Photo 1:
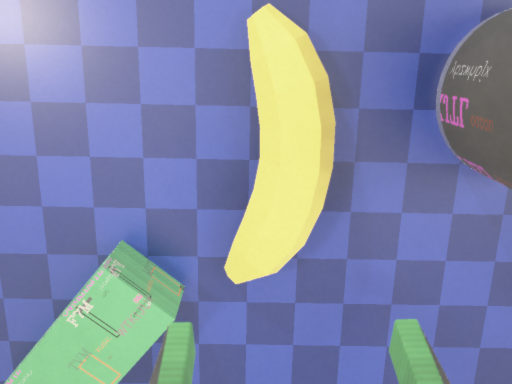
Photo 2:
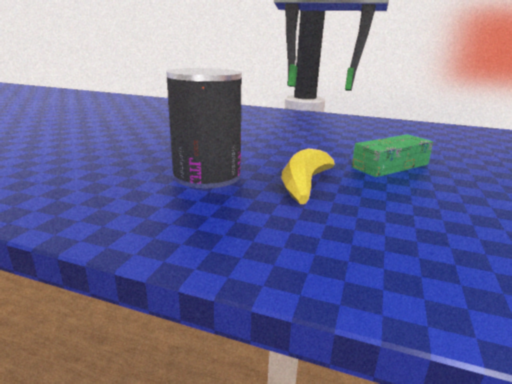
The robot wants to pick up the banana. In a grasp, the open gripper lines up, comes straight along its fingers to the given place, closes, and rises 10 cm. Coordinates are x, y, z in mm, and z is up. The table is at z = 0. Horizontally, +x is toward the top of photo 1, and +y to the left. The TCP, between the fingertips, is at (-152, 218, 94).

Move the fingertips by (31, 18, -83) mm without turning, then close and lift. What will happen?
A finger hits the banana on the way in.
